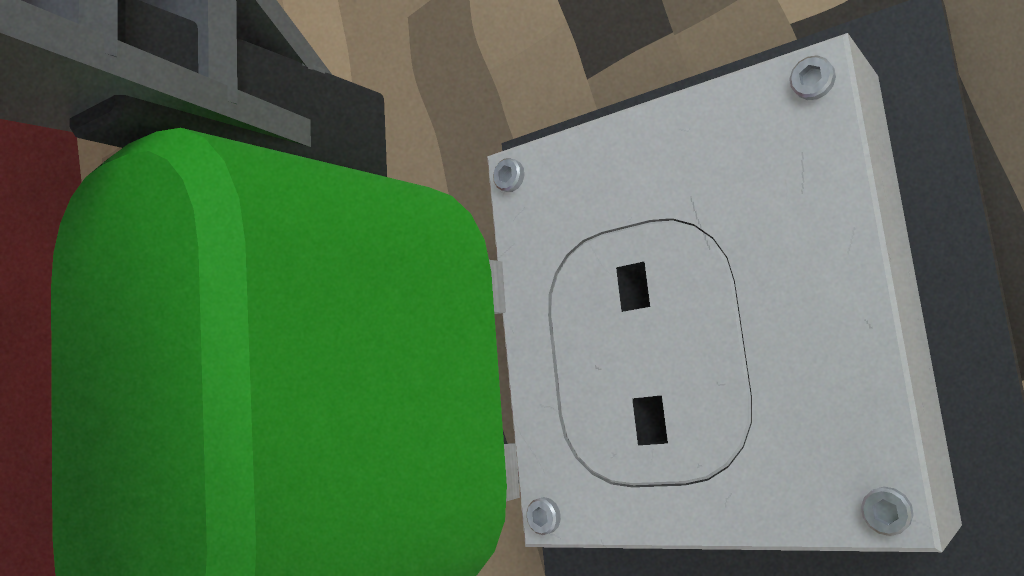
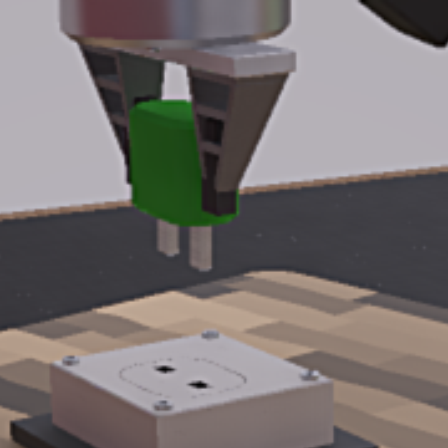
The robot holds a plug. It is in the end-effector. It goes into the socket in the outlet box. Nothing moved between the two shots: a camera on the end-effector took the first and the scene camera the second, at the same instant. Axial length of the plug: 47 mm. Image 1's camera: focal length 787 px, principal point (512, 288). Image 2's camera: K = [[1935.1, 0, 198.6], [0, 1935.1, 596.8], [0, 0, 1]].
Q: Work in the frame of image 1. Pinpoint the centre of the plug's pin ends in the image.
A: (499, 378)

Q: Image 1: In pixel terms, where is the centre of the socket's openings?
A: (641, 352)

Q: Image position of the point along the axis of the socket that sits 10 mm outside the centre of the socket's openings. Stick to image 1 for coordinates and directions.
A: (611, 352)

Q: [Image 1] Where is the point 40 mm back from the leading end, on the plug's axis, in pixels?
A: (208, 397)

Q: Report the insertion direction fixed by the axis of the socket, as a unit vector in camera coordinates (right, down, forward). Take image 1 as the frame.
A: [0.58, 0.08, 0.81]

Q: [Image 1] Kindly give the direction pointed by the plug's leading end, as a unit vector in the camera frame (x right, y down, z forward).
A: [0.58, 0.05, 0.82]

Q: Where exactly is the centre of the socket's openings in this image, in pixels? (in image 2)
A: (181, 377)

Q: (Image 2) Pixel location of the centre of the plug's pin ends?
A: (184, 260)

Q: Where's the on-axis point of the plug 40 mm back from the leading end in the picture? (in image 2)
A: (183, 133)

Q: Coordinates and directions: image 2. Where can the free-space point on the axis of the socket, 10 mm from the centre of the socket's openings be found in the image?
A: (181, 347)

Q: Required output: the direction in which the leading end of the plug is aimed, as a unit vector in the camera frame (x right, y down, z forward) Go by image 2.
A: [0.00, 0.91, 0.41]

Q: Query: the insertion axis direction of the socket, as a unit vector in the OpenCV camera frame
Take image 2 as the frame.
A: [0.02, 0.92, 0.39]

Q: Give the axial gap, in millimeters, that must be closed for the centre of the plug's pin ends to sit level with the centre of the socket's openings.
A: 39 mm

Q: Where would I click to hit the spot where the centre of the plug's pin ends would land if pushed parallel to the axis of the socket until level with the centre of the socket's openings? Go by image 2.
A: (187, 379)

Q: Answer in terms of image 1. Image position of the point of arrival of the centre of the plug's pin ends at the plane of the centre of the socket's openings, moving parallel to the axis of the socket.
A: (644, 374)

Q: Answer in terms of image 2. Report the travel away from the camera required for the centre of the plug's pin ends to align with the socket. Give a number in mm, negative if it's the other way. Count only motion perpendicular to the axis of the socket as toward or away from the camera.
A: 3

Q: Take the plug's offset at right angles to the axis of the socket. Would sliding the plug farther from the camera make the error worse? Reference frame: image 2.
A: No

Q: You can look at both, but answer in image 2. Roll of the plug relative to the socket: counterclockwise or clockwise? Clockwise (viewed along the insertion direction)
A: Clockwise

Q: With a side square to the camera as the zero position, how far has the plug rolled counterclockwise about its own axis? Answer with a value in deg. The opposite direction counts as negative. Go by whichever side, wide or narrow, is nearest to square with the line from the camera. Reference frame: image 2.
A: 28

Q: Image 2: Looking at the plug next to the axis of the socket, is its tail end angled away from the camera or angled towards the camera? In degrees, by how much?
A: Towards, 1 degree

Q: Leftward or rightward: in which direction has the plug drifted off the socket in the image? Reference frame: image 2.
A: Rightward

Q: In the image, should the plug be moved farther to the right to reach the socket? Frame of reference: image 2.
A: No

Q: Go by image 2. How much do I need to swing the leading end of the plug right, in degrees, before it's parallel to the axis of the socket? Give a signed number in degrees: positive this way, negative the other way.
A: 1

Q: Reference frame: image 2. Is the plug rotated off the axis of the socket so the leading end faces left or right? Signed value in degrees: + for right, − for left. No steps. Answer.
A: -1
